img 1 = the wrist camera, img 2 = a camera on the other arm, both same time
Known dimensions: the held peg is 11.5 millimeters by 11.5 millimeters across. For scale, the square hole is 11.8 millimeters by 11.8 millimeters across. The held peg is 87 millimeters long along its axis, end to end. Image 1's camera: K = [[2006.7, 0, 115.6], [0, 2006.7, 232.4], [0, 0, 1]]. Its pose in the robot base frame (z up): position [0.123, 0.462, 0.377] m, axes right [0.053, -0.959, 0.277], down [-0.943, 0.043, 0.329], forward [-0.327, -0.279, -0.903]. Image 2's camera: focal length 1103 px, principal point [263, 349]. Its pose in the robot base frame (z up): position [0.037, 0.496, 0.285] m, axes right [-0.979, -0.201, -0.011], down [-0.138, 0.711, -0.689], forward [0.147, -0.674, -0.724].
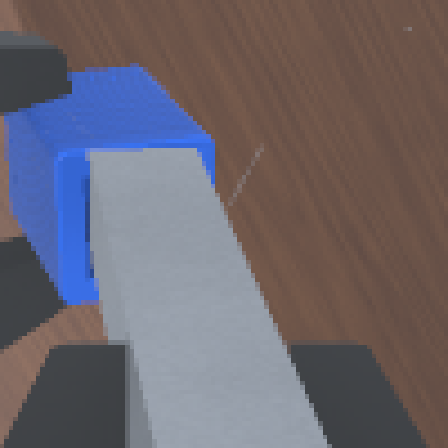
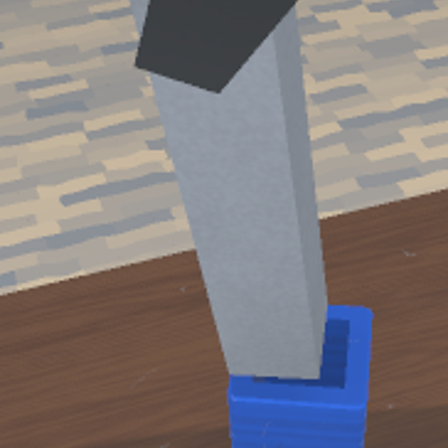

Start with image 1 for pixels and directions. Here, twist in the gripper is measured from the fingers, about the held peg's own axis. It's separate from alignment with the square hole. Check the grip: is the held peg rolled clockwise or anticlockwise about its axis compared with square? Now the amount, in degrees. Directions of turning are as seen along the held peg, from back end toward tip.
Anticlockwise, 1 degree

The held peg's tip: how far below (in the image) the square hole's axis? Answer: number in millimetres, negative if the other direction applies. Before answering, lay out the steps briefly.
Tip at [142, 200], square hole at [138, 221]
Gap along the axis ≈ 1.4 mm
Pushed straight in, it lands at [139, 195]
Its miss has a component of 25.9 px toward the top of the picture
Scale that way ≈ 8.75 px/mm
Offset = 25.9 / 8.75 = 3.0 mm
So: -3.0

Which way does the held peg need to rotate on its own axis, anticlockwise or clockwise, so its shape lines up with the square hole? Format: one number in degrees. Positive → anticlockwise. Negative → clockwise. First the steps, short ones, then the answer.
Across its tip, its midline runs from [93, 201] to [191, 198]
Matched to the square hole, that would run from [93, 203] to [191, 196]
So it's rolled about 2° clockwise
So: +2

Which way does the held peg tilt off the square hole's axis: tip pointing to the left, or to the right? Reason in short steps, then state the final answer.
Tip at [142, 200]
50 mm back along its center line: [190, 356]
If it were straight, that would be at [288, 386]
The difference has a component of 96.2 px to the left
At about 11.5 px/mm, that's 96.2 / 11.5 = 8.4 mm
Its back end leans asin(8.4 / 50) = 10° that way, so its tip points to the right
So: Right

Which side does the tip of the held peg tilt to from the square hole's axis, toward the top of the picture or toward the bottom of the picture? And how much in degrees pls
Down, 4 degrees
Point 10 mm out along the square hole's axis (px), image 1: [162, 253]
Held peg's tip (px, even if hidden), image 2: [279, 340]
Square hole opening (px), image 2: [302, 350]
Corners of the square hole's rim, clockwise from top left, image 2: [262, 314], [350, 320], [344, 388], [251, 382]
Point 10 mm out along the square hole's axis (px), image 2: [302, 296]
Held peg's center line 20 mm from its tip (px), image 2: [262, 246]
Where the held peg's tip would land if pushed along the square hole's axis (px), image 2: [279, 347]

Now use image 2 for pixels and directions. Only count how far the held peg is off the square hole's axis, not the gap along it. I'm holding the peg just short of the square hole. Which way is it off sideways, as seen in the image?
Left.
